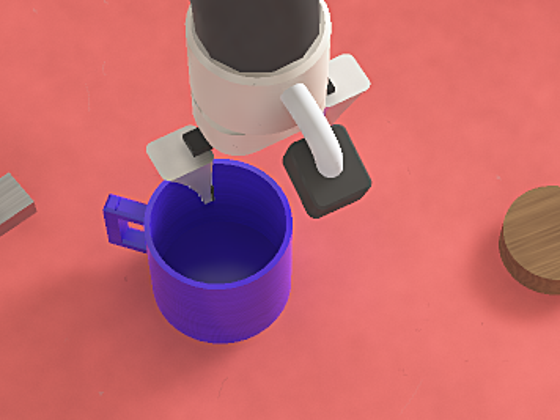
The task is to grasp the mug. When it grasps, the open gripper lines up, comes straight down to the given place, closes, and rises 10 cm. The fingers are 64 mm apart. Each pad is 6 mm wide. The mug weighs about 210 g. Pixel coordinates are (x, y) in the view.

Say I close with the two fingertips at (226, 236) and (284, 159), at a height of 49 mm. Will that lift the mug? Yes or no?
Yes
